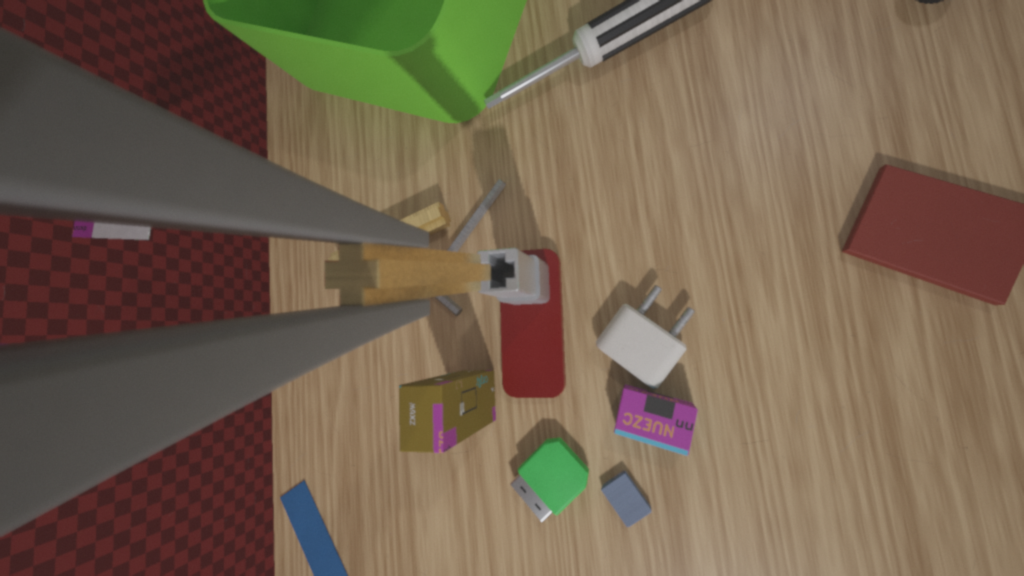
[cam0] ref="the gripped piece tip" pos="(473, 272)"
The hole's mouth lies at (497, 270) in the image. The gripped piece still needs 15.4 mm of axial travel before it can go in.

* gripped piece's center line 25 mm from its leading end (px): (448, 272)
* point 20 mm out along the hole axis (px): (481, 263)
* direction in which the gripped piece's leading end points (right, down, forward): [0.27, -0.01, 0.96]
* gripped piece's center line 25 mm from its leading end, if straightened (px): (447, 263)
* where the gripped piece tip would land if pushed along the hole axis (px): (486, 276)
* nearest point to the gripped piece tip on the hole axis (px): (485, 265)
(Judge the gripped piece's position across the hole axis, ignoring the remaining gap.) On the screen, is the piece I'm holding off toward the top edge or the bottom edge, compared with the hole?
bottom
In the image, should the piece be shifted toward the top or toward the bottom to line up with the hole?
Toward the top
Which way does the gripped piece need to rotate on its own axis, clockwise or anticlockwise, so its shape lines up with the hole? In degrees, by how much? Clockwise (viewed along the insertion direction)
2.9 deg anticlockwise
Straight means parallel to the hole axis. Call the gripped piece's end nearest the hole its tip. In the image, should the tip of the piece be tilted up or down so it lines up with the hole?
down
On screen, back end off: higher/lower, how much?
Lower, 6.7°
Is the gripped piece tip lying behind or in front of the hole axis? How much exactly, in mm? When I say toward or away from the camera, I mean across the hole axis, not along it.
3.7 mm behind
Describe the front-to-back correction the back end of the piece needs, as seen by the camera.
Leaning away from the camera
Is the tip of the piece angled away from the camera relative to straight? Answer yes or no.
yes
